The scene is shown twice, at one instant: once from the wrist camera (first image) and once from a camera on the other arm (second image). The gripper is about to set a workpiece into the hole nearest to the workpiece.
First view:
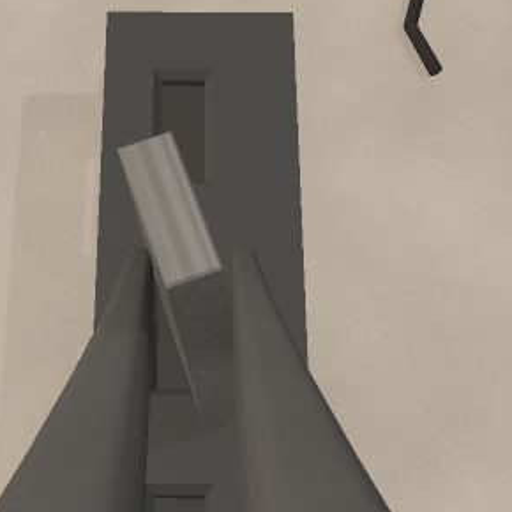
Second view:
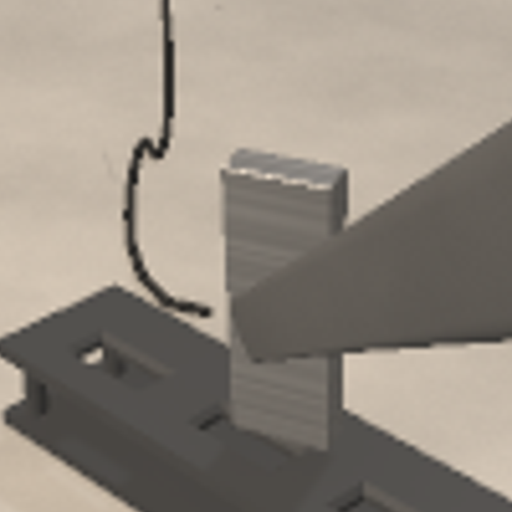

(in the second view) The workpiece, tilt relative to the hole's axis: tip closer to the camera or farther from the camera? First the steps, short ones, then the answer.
If it were straight, the workpiece would be seen about 55° from end-on
It's seen about 51° from end-on
Its rear end leans 55 - 51 = 4° closer to the camera, so its tip points farther from the camera
Final answer: Farther
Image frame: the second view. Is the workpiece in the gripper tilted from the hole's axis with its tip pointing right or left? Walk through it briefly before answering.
Tip at x=287, y=429
50 mm back along its center line: x=284, y=185
If it were straight, that would be at x=302, y=174
The difference has a component of 18.3 px left
At about 6.18 px/mm, that's 18.3 / 6.18 = 3.0 mm
Its rear end leans asin(3.0 / 50) = 3° that way, so its tip points right
Final answer: Right
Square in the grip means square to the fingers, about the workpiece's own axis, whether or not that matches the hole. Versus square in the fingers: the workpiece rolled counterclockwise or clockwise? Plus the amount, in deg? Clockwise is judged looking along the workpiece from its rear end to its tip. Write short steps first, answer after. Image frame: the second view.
Across its tip, its midline runs from x=240, y=416 to x=334, y=442
Square in the fingers, that would run from x=250, y=408 to x=325, y=451
So it's rolled about 18° counterclockwise
Final answer: Counterclockwise, 18°
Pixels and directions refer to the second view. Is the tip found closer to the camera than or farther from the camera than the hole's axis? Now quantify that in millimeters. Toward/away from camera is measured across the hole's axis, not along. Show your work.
The second view: tip at x=287, y=429, hole at x=246, y=434
The first view: tip at x=205, y=360, hole at x=181, y=325
Let g be the gap along the axis, d the offset away from the second view's camera, and s the offset to the right in the second view
s ≈ 7.6 mm
In the second view it looks 1.2 mm out along the axis: 0.82 g + 0.57 d - 0.01 s = 1.2
In the first view it looks 3.6 mm across the axis (right is positive): 0.75 d + 0.66 s = 3.6
Solving: g = 2.9 mm, d = -1.9 mm
Final answer: Closer, 1.9 mm
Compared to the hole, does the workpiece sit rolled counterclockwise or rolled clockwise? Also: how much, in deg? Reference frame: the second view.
Counterclockwise, 18°
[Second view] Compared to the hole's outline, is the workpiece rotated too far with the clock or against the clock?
against
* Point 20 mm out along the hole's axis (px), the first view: x=180, y=274
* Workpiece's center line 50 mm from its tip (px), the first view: x=171, y=218
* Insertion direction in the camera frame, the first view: [0.00, 0.47, 0.88]
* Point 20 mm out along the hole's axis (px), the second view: x=249, y=342
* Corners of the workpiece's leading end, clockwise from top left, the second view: x=249, y=406, x=342, y=431, x=326, y=453, x=232, y=427
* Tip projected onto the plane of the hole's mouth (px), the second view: x=286, y=441
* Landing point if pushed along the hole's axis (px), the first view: x=205, y=366
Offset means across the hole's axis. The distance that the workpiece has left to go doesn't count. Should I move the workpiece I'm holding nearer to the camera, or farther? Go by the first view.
I should move it farther.
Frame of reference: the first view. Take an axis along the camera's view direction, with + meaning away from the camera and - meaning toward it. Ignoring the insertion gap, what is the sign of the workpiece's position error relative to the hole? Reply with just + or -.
-
